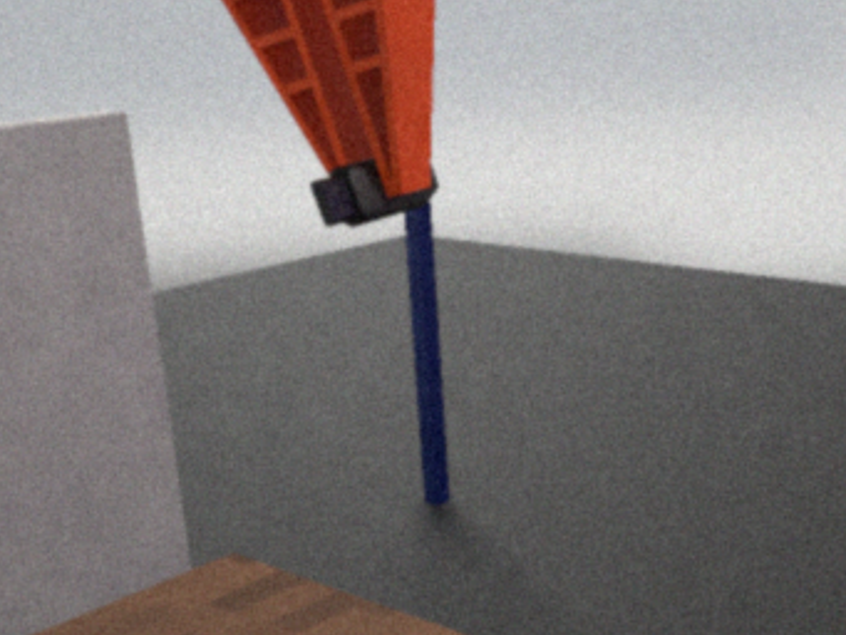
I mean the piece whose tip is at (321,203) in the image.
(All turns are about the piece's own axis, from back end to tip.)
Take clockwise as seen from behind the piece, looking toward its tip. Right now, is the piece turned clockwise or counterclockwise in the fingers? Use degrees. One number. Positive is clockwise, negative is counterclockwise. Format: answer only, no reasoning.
6
